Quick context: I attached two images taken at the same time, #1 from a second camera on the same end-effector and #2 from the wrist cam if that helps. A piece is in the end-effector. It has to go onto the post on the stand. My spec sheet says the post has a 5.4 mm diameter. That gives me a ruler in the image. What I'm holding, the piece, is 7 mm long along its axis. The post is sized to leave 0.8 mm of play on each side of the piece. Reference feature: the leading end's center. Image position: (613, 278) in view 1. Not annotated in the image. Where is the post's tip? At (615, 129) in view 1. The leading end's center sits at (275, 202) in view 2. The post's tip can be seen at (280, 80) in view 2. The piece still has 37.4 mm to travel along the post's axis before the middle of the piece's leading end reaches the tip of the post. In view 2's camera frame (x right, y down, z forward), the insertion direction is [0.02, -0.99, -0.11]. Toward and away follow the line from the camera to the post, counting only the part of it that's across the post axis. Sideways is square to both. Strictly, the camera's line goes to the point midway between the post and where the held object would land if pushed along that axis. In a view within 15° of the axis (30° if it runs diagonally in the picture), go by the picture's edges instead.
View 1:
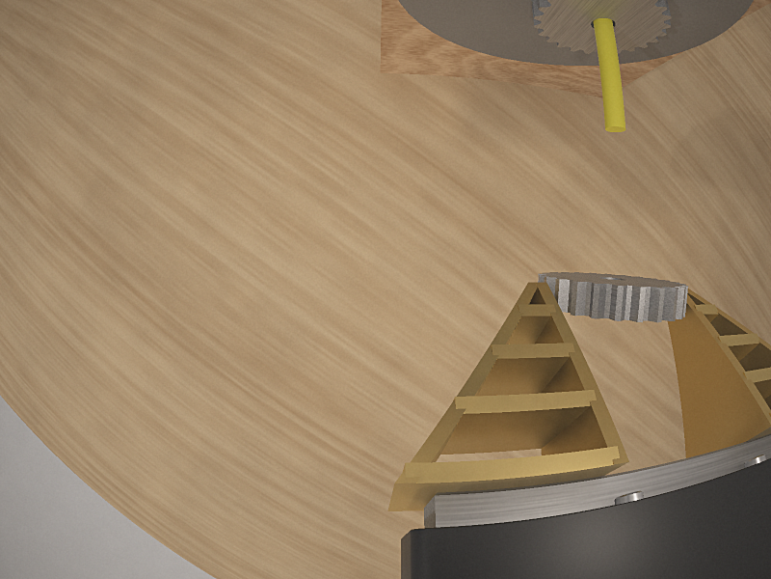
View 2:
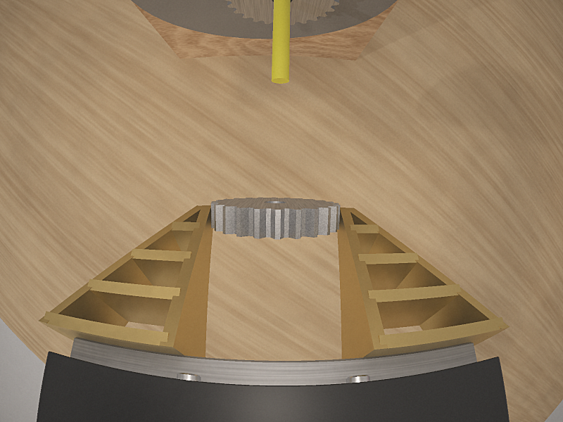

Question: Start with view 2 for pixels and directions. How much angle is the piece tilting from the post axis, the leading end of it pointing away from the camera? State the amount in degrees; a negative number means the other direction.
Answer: 0
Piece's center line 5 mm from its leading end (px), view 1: (611, 298)
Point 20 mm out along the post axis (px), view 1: (618, 207)
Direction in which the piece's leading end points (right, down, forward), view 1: [0.02, -0.99, -0.12]
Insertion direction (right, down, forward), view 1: [0.02, -0.99, -0.11]
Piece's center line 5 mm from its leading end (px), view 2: (275, 218)
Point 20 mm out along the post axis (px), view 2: (279, 144)
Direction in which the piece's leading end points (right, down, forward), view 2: [0.02, -0.99, -0.12]
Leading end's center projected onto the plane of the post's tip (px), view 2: (277, 80)
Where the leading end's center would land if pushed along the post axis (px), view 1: (612, 129)
